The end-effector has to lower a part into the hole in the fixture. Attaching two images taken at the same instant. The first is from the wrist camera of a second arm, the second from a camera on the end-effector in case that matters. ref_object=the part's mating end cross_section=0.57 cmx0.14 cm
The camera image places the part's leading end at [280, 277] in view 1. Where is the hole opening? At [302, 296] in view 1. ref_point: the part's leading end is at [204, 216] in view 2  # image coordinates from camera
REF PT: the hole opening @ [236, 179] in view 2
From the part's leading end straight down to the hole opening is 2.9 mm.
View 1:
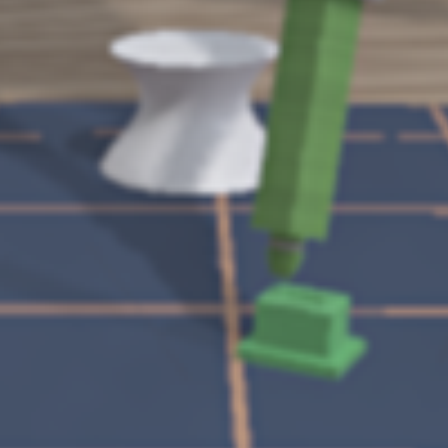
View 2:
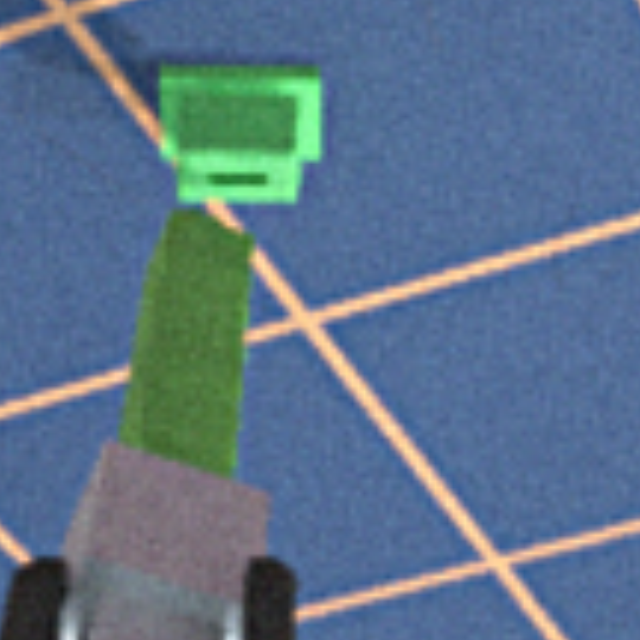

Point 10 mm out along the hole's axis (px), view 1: [305, 227]
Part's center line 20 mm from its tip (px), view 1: [303, 133]
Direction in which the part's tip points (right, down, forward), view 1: [-0.15, 0.97, 0.17]
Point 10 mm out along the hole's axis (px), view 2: [228, 268]
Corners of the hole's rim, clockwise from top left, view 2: [203, 172], [268, 173], [268, 185], [204, 184]
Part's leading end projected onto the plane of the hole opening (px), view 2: [207, 191]
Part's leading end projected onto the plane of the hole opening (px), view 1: [279, 297]

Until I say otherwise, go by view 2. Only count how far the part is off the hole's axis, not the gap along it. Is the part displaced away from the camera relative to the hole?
Yes

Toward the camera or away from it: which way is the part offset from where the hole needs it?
Away

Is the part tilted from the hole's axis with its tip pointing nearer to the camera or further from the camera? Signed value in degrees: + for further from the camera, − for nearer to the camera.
19

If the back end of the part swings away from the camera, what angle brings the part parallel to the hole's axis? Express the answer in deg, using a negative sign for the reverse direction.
19

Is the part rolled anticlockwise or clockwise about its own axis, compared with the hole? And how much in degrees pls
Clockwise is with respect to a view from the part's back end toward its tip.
Hard to tell from this view: somewhere between 44° clockwise and 10° clockwise. I'd look again from closer, or from another side.

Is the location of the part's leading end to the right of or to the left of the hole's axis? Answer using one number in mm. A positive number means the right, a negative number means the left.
-2.6

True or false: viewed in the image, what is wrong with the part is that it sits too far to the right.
False

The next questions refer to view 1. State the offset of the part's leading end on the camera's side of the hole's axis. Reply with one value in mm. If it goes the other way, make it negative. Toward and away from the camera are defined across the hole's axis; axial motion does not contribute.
0.6

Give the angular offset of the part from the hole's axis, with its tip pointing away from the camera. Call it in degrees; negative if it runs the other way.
-17
